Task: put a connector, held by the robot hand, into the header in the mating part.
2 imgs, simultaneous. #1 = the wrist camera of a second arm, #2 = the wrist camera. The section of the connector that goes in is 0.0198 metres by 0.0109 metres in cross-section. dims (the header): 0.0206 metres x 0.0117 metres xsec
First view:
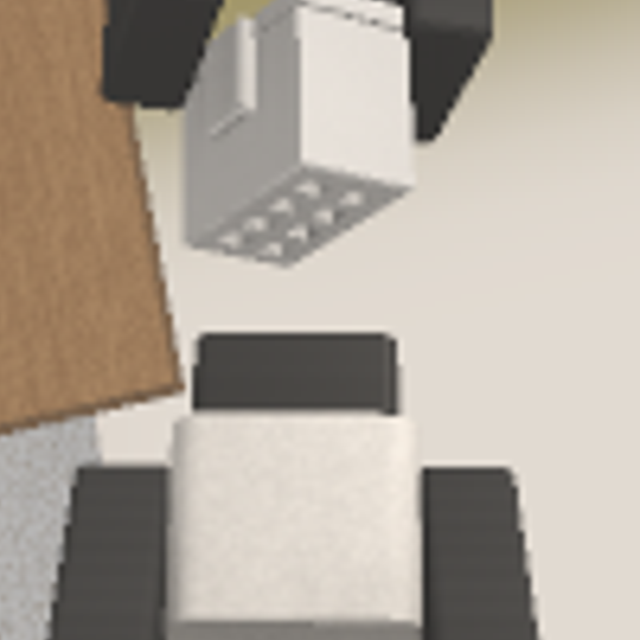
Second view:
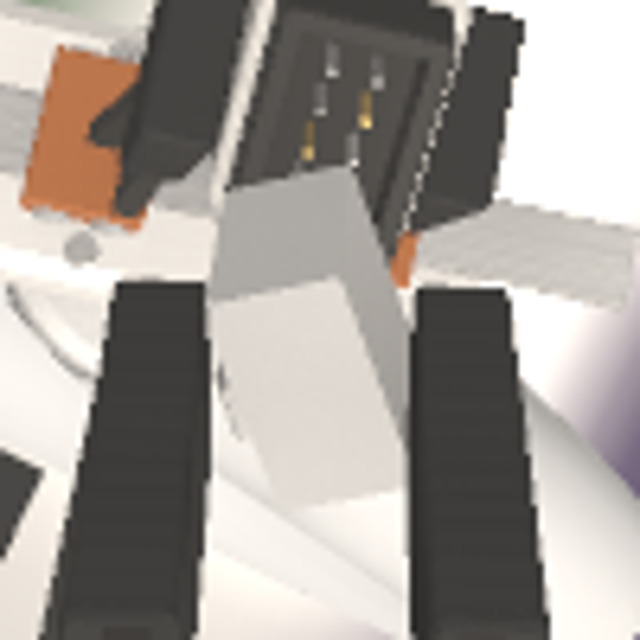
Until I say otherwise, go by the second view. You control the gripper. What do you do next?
Tilt the connector's rear end 3 degrees right and 5 degrees closer to the camera, pivoting on its leading end. Roll it 31 degrees clockwise, as seen from its rear end. Shift the connector 1.1 mm right and 3.8 mm closer to the camera. Then guide it straight in.

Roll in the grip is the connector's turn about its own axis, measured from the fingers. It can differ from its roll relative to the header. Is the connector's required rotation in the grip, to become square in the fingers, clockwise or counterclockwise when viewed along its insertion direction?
Clockwise

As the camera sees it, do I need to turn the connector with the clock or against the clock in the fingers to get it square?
with
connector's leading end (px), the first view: (295, 219)
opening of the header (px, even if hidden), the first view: (295, 397)
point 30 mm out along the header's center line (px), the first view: (298, 89)
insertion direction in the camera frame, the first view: [0.00, 0.86, -0.52]
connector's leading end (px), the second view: (323, 269)
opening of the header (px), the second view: (337, 146)
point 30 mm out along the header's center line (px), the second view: (336, 333)
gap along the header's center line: 14.5 mm
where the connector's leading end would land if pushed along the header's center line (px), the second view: (324, 183)
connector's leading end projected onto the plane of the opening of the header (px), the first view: (294, 377)

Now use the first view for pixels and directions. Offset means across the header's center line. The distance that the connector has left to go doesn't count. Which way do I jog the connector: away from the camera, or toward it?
away

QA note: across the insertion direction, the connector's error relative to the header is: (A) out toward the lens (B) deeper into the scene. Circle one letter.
A

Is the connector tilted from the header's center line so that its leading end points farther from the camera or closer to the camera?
farther

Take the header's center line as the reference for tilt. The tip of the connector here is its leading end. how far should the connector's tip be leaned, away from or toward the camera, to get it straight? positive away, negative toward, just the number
-6°
